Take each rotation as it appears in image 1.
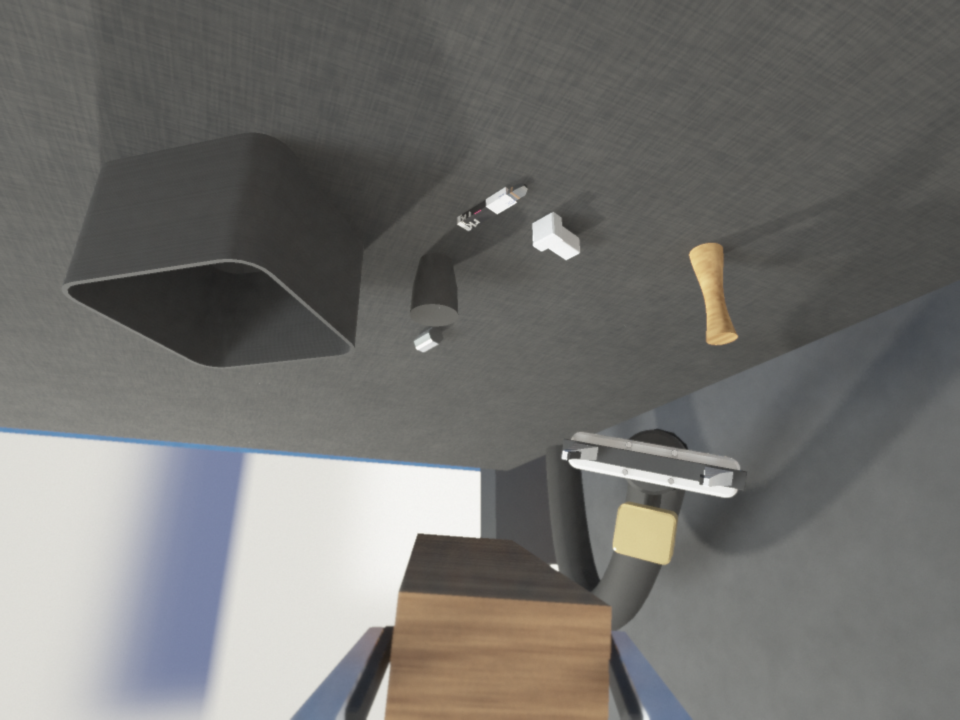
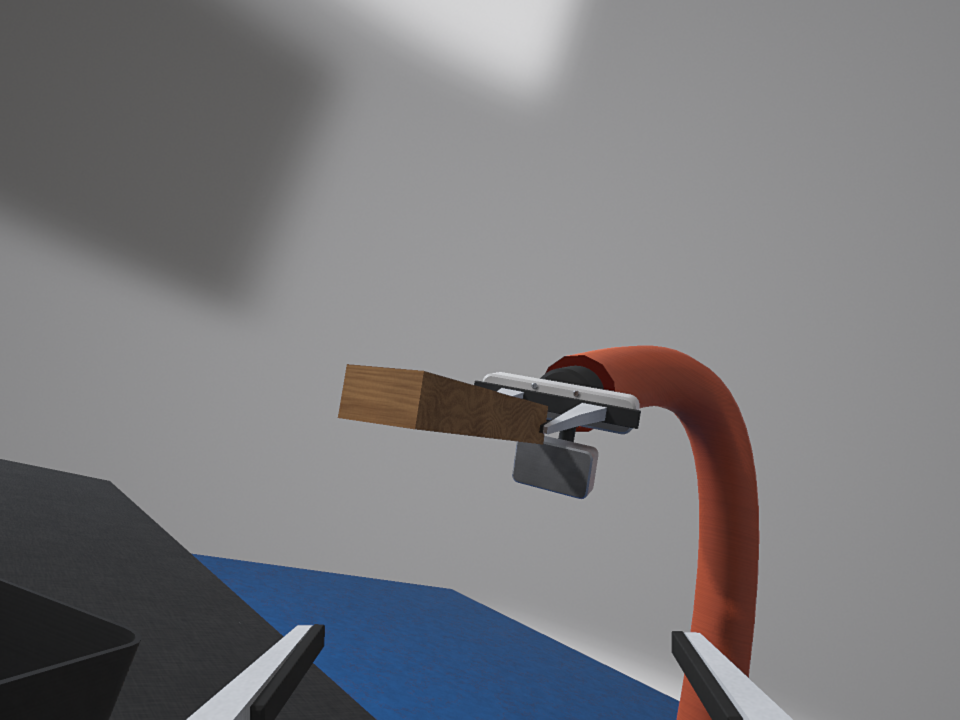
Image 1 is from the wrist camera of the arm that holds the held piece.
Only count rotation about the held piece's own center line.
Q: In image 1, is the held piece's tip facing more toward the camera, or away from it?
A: away

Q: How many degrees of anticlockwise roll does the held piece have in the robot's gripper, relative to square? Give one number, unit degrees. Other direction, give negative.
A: -4

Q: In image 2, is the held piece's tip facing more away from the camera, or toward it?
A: toward
